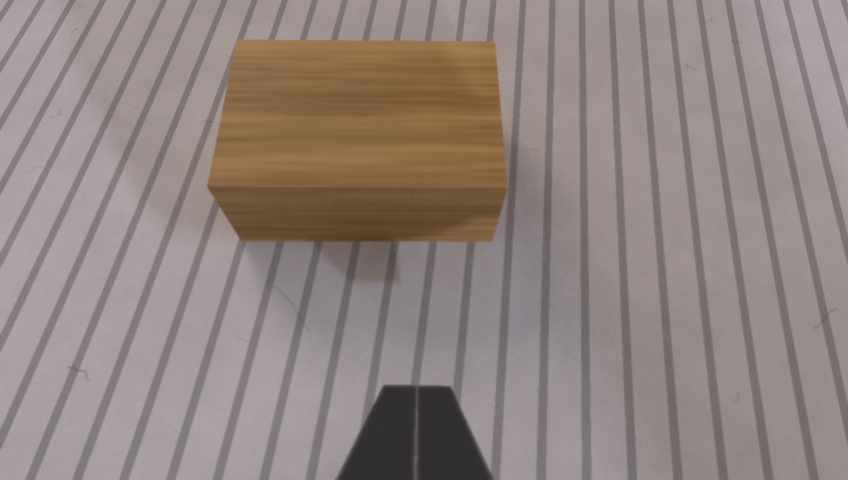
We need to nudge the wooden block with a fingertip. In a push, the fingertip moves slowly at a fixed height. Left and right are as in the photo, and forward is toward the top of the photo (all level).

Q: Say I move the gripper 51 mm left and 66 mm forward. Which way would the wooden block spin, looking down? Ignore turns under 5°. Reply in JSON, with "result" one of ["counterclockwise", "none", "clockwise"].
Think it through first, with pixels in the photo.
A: The push goes from (416, 402) to (213, 126).
In the photo, it goes mostly up.
The center of mass is at (366, 142). Projected to the push's height, it's at (363, 119).
The push's line passes left of the center of mass.
Pushing up, left of the center of mass, turns it clockwise.
Answer: {"result": "clockwise"}
